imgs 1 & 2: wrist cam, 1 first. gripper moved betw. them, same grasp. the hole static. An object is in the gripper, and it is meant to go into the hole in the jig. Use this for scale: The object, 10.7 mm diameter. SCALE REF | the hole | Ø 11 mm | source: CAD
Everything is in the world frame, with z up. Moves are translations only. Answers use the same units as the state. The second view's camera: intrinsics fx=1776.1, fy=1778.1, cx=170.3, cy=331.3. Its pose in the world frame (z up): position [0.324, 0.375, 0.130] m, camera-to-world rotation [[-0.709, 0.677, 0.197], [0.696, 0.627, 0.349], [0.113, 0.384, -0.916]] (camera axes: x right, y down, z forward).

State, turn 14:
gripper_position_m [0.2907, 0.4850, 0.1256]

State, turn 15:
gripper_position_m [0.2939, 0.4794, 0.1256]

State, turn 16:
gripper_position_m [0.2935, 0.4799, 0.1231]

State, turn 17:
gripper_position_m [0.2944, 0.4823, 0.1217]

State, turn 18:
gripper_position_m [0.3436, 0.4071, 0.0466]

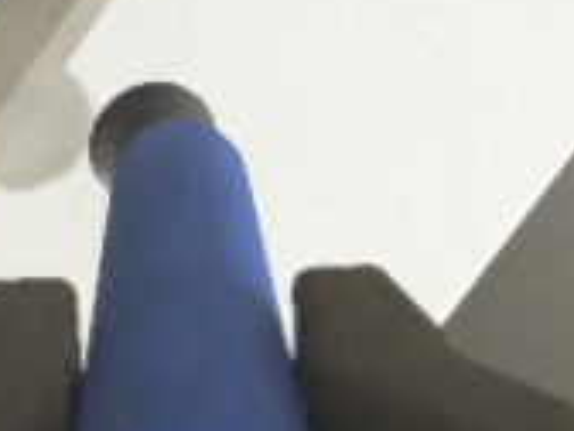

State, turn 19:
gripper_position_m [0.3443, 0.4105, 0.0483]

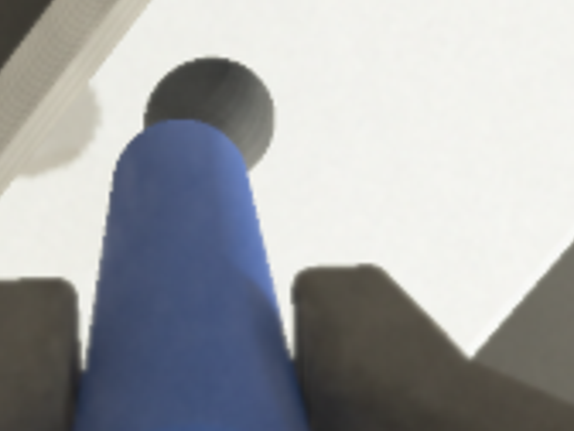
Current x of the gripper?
0.3443
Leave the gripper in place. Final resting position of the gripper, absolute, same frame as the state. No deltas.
[0.3443, 0.4105, 0.0483]
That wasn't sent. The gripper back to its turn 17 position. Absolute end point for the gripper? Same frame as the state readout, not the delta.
[0.2944, 0.4823, 0.1217]
